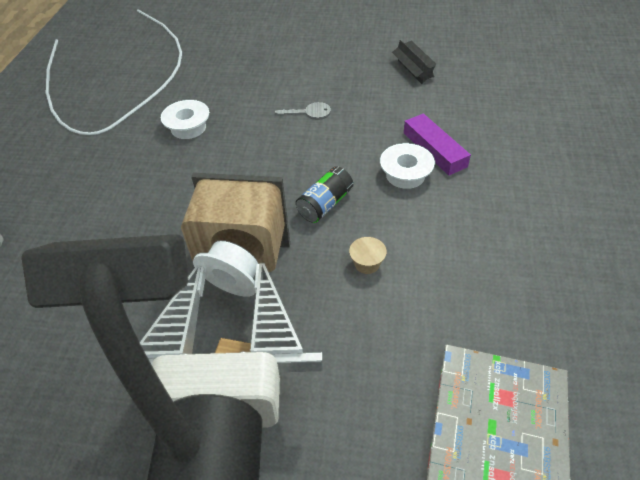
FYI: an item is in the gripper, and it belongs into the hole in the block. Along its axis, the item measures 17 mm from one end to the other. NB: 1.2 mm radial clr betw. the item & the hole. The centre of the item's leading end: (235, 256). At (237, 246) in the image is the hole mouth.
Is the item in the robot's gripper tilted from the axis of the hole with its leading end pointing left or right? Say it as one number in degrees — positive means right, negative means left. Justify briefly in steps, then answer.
Leading end at (235, 256)
10 mm back along its center line: (229, 268)
If it were straight, that would be at (232, 268)
The difference has a component of 3.3 px left
At about 1.44 px/mm, that's 3.3 / 1.44 = 2.3 mm
Its rear end leans asin(2.3 / 10) = 13° that way, so its leading end points right
So: 13
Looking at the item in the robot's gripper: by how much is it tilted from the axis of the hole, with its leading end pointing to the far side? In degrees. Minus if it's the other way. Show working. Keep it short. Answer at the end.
If it were straight, the item would be seen about 54° from end-on
It's seen about 66° from end-on
Its rear end leans 66 - 54 = 12° to the far side, so its leading end points to the near side
So: -12
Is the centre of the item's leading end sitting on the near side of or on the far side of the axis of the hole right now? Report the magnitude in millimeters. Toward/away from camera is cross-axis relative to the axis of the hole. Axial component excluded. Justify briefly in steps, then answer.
Leading end at (235, 256), hole at (237, 246)
Gap along the axis ≈ 7.6 mm
Pushed straight in, it lands at (238, 248)
Its miss has a component of 1.7 px to the far side
Scale that way ≈ 0.84 px/mm
Offset = 1.7 / 0.84 = 2.0 mm
So: Far side, 2.0 mm
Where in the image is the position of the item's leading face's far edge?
(234, 267)
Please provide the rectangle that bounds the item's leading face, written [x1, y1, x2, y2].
[213, 241, 258, 271]
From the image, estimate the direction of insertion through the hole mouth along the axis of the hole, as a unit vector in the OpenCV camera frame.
[0.11, -0.76, 0.64]
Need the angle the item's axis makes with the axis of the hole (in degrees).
18 deg
